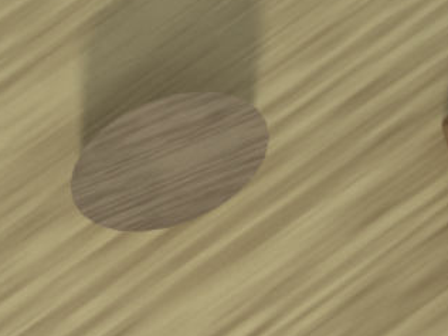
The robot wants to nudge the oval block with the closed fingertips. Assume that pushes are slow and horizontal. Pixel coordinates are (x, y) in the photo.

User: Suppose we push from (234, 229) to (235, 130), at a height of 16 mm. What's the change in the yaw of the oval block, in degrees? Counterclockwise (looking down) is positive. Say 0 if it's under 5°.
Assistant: 34
